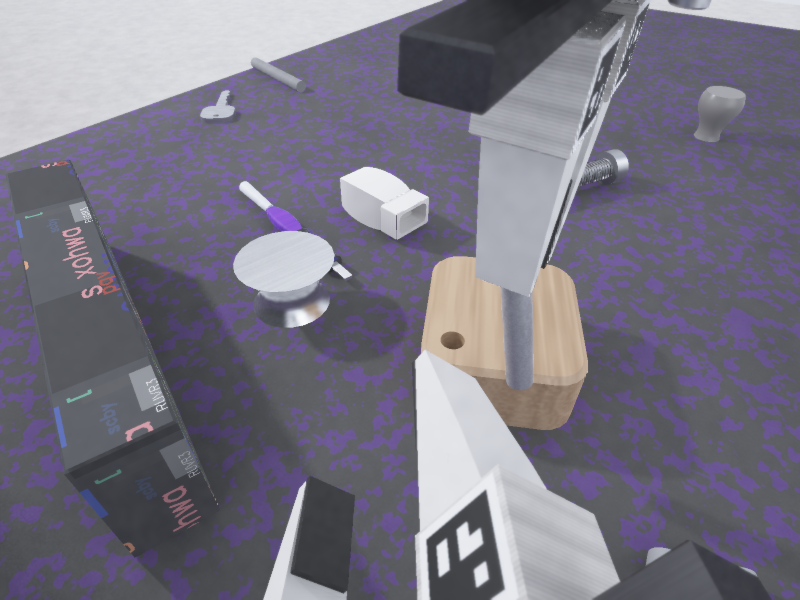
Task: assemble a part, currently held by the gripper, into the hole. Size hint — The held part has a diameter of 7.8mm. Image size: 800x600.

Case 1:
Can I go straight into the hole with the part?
No. Swing the part's top 11° to the right, pivoting on its tip. Move the part 22.3 mm to the left and 15.3 mm further from the camera. Then guide it straight in.
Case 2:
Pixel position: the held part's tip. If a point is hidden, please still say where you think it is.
(519, 381)
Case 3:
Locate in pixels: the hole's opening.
(452, 340)
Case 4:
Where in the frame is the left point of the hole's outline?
(440, 337)
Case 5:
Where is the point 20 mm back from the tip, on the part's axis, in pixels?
(517, 332)
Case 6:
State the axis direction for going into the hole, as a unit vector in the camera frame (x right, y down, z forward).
[-0.01, 0.74, 0.67]
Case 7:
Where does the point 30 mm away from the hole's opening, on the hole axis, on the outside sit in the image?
(460, 268)
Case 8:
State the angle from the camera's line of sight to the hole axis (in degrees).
44
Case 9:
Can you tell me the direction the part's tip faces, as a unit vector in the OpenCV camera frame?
[0.17, 0.76, 0.62]
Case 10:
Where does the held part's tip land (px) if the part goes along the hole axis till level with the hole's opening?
(517, 390)
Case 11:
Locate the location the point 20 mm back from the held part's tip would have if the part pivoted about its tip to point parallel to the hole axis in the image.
(532, 333)
